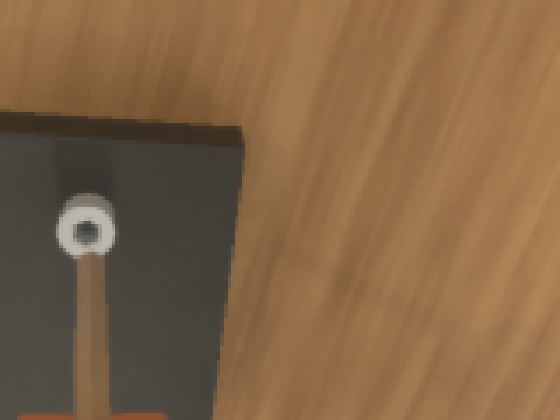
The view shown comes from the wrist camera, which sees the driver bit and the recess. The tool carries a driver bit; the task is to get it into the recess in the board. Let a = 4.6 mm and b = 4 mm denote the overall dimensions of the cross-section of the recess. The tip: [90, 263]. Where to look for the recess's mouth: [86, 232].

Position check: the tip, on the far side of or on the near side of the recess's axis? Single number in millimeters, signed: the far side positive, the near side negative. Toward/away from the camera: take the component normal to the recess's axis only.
-6.6
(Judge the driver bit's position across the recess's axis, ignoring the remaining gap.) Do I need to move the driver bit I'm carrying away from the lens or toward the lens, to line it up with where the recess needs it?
I need to move it away from the lens.
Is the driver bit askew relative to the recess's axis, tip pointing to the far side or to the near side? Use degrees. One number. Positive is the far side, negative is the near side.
0
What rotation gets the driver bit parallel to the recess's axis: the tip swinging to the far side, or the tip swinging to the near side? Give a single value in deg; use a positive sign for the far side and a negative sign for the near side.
0
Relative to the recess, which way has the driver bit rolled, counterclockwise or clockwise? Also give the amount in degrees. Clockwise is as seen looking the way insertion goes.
Unclear from this view: somewhere between 9 deg clockwise and 25 deg counterclockwise. I'd look again from closer, or from another side.
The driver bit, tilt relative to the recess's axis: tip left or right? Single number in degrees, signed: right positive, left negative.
-4
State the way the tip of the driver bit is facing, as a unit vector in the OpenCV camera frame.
[0.01, -0.46, 0.89]
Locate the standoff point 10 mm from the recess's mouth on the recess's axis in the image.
[82, 255]
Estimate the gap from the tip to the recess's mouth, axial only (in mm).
28.2 mm
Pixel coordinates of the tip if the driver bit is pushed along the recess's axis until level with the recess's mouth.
[100, 196]
